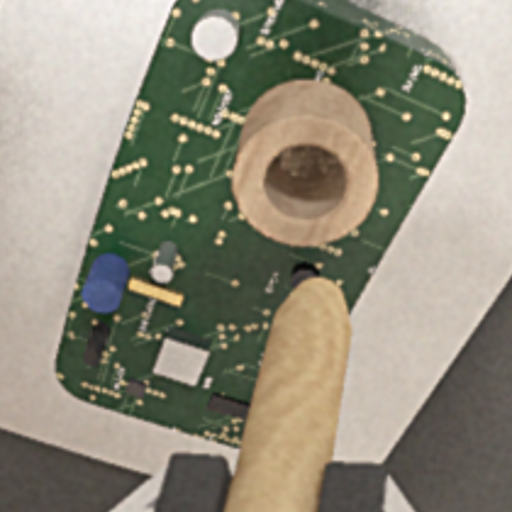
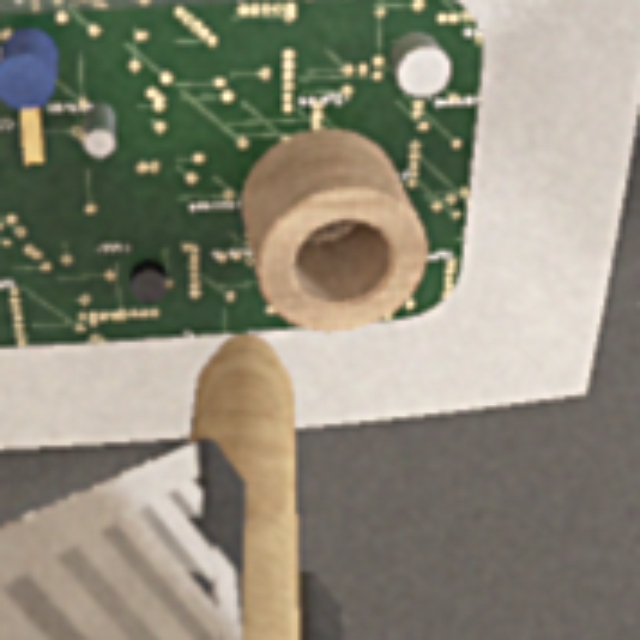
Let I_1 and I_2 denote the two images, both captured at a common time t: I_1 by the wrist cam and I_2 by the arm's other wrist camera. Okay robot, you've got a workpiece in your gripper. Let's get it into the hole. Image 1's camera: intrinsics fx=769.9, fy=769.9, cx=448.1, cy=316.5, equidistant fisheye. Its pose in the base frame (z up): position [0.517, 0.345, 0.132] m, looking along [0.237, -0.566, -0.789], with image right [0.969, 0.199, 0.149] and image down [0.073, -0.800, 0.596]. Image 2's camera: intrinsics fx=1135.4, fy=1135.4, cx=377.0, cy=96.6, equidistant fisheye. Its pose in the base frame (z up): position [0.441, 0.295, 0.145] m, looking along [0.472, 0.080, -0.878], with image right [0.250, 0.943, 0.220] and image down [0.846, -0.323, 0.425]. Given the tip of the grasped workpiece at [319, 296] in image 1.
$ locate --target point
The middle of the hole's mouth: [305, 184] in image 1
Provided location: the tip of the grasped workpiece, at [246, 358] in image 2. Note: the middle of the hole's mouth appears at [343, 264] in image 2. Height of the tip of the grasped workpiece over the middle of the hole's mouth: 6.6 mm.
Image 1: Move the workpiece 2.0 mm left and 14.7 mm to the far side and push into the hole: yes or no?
No. That move goes the wrong way. Tilt the workpiece's back end 9° right and 6° to the near side, pivoting on its tip. Move the workpiece 2.0 mm left and 14.7 mm to the near side. Then guide it straight in.
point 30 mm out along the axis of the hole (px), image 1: [303, 309]
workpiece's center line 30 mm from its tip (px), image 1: [284, 463]
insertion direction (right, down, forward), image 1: [-0.15, -0.60, 0.79]
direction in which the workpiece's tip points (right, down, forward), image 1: [0.02, -0.67, 0.74]
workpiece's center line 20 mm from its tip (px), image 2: [240, 463]
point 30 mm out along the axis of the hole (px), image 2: [403, 430]
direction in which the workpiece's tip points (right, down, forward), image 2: [-0.07, -0.33, 0.94]
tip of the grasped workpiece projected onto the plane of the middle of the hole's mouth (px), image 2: [239, 325]
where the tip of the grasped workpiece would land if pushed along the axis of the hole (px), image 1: [319, 271]
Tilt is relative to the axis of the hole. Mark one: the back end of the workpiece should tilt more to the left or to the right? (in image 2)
right
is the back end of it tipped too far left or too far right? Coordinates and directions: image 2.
left
